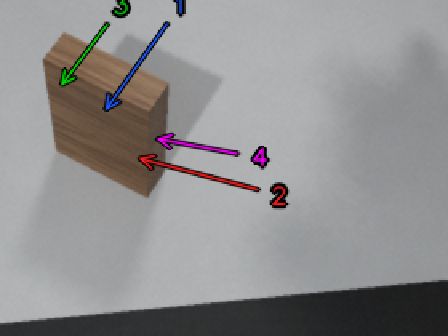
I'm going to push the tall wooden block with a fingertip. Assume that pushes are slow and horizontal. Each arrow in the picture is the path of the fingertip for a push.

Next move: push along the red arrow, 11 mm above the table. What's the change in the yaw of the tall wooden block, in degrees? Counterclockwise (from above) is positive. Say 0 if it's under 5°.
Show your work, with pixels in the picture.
The push goes from [258, 189] to [140, 158].
In the picture, it goes mostly left.
The center of mass is at [107, 119]. Projected to the push's height, it's at [109, 150].
The push's line passes through the center of mass.
Pushing left, through the center of mass, slides it with almost no turn.
Answer: 0
